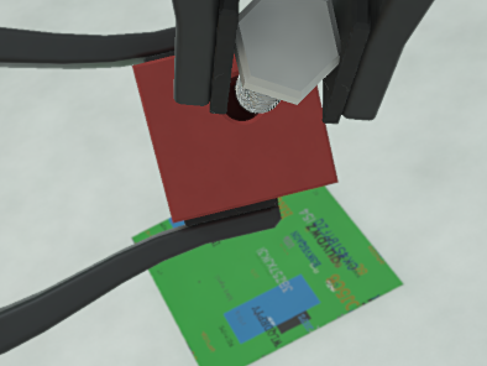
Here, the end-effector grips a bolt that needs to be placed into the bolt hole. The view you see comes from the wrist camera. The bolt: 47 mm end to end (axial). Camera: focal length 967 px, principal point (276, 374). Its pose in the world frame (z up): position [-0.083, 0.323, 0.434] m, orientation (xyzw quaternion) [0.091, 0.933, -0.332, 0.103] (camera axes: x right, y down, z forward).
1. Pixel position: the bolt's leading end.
(258, 89)
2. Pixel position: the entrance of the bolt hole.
(242, 98)
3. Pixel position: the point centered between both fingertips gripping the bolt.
(275, 70)
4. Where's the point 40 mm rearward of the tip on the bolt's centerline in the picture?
(282, 48)
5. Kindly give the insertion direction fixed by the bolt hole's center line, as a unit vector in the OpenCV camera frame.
[-0.08, -0.22, 0.97]
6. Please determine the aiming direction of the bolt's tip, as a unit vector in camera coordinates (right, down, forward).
[-0.09, -0.16, 0.98]
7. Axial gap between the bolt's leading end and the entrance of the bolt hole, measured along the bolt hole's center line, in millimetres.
Hard to tell from nearly end-on: about 31 to 53 mm. A side view would help.
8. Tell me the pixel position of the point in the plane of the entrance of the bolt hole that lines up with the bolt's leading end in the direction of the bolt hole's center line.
(248, 101)
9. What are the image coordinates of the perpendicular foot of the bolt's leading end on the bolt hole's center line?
(251, 85)
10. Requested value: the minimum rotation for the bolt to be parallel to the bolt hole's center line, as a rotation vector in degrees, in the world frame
[-3, 1, -2]
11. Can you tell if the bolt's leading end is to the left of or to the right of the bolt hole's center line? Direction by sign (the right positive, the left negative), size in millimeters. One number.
1.2
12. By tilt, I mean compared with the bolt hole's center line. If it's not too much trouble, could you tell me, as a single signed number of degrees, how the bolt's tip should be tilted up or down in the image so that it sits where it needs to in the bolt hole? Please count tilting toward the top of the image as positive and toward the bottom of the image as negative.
+3.4°
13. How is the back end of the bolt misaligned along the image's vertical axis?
Tilted up
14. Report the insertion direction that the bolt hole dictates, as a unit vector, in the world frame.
[0.15, -0.79, -0.59]
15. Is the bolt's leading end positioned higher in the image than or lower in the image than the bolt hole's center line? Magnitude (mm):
Lower, 0.7 mm
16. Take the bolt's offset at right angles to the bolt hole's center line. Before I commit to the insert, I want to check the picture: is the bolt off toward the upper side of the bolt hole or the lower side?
It's off toward the lower side in the picture.
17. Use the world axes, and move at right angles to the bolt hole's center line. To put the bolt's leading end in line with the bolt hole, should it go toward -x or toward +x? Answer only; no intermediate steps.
+x
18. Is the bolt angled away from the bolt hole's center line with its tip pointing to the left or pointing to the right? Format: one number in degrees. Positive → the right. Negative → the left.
-0.9
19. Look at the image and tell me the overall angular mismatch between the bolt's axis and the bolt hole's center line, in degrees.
3.5 deg
